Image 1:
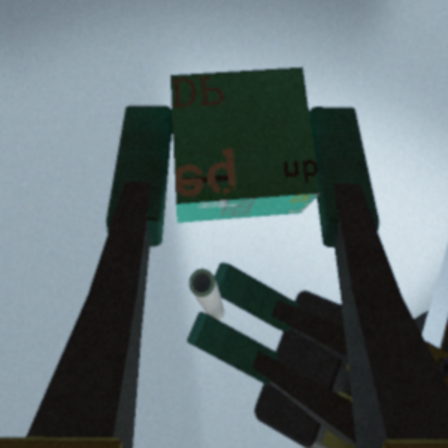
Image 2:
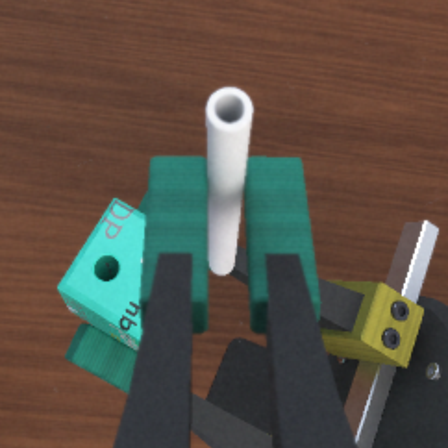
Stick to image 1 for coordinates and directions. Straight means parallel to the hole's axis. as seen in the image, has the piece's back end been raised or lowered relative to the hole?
it's been lowered.

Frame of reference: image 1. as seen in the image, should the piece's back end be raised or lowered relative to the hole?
it should be raised.

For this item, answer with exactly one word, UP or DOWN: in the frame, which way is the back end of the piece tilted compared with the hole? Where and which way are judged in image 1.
DOWN

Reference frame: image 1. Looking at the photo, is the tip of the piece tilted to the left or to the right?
To the left.

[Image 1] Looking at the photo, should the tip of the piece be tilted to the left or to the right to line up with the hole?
To the right.

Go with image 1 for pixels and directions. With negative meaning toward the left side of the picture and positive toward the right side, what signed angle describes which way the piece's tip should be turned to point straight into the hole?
+4°

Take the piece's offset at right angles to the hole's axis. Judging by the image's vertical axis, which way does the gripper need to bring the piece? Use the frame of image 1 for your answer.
Up

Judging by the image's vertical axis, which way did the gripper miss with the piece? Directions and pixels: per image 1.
Down

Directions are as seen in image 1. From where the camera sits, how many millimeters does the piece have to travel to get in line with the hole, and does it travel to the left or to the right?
9.7 mm, to the right

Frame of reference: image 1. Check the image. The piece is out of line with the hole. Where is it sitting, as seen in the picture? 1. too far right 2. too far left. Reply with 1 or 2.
2

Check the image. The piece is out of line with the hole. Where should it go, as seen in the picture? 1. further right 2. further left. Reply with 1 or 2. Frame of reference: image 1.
1
